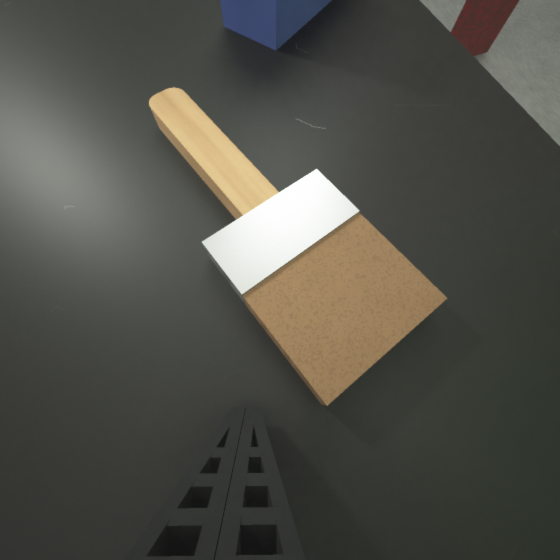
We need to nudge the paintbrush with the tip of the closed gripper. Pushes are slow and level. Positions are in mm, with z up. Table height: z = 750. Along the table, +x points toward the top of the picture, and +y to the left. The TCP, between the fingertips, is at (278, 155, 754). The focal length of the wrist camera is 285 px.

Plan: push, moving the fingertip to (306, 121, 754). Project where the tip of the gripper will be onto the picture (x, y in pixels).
(342, 328)

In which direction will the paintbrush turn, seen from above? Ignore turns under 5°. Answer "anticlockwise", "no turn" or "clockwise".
anticlockwise

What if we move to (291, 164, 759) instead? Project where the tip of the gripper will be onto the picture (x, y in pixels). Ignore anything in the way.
(220, 369)
